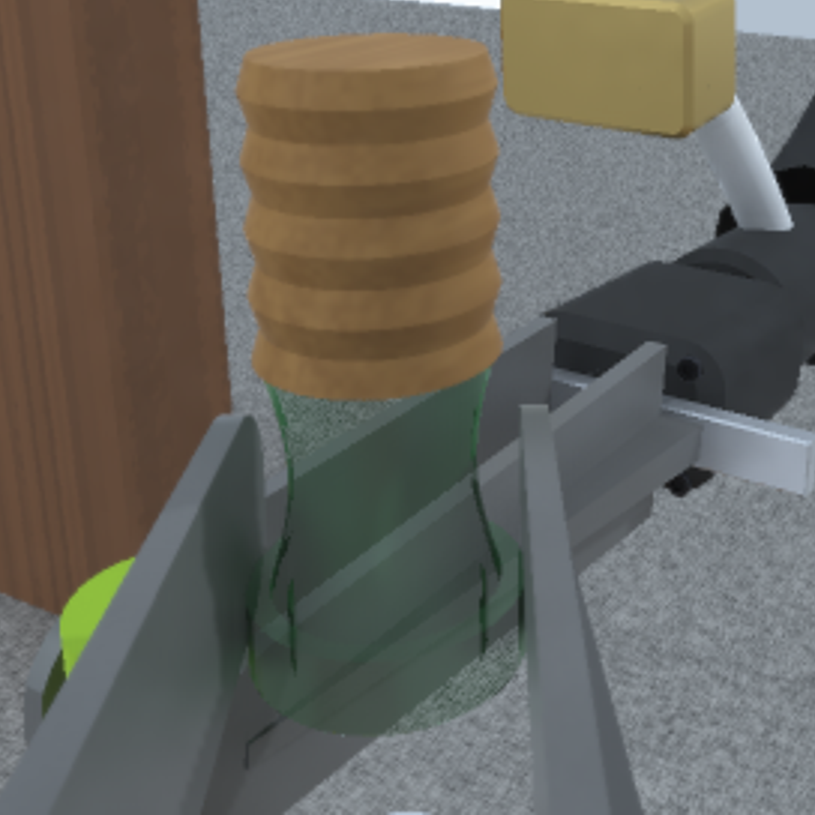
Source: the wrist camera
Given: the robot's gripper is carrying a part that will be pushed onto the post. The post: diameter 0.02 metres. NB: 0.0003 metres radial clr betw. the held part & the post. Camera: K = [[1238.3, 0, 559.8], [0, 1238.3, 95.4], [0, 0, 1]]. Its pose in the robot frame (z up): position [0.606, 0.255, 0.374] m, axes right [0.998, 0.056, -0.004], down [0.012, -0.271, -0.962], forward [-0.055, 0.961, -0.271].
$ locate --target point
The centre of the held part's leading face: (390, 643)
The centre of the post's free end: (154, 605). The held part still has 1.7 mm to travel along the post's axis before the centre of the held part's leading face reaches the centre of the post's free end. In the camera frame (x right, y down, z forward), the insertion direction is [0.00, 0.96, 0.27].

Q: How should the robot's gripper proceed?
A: Tilt the part's tail end 5° toward the camera, pivoting on its bottom. Move the part 24.6 mm left and 15.5 mm away from the camera. Then push it straight on.

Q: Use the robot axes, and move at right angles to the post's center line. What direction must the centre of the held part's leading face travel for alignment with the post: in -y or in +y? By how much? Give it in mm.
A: +y, 6.8 mm

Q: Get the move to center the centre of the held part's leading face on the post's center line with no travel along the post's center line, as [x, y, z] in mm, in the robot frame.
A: [-28.2, 6.8, 0.0]

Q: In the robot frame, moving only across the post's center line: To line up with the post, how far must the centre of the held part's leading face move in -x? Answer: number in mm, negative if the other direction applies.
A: 28.2

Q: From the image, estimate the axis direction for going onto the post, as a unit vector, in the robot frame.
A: [0.00, 0.00, -1.00]
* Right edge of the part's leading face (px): (523, 619)
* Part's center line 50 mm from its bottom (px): (372, 187)
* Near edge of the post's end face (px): (151, 665)
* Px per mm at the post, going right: 9.4
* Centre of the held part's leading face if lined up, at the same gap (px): (153, 592)
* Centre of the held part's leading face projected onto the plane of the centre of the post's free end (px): (390, 656)
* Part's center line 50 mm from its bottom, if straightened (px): (370, 200)
